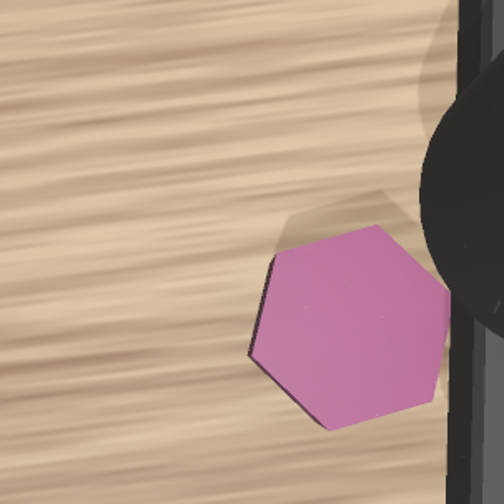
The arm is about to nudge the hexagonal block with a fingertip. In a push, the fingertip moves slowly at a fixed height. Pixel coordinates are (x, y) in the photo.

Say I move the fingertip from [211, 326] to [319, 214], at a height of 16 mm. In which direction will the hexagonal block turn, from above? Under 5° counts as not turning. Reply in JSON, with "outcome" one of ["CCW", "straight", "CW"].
{"outcome": "CW"}
